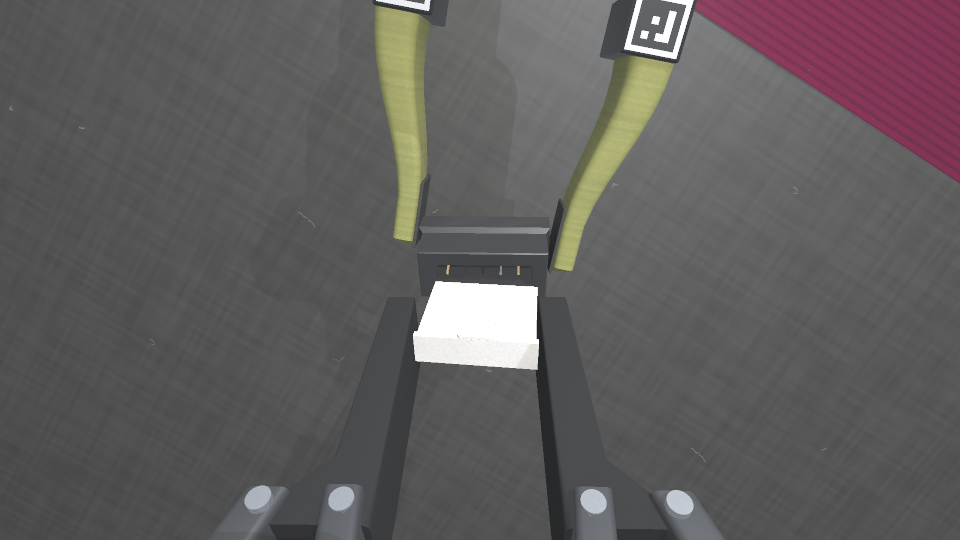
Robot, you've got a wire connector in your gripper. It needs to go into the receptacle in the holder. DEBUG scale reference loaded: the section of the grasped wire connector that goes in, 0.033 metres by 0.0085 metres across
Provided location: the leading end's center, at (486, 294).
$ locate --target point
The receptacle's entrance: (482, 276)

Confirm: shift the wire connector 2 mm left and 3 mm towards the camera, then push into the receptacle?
Not yet. Tilt the wire connector's rear end 4° right and 4° away from the camera, pivoting on its leading end. Then make that move, and push it straight in.

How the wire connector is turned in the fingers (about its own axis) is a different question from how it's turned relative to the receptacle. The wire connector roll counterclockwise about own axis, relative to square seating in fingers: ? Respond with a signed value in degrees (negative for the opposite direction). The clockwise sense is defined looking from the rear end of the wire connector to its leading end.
-1

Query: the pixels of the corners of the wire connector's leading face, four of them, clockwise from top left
(435, 280), (537, 286), (536, 308), (436, 302)

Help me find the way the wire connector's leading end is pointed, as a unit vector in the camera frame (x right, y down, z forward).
[0.11, -0.49, 0.86]

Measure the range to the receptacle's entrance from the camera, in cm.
16.6 cm

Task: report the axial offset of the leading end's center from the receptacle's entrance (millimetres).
6 mm

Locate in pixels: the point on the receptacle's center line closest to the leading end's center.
(481, 286)

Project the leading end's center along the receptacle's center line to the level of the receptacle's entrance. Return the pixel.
(486, 284)

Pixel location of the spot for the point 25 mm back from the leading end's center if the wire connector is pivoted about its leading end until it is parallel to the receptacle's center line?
(483, 347)

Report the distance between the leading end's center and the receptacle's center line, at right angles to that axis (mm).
3 mm
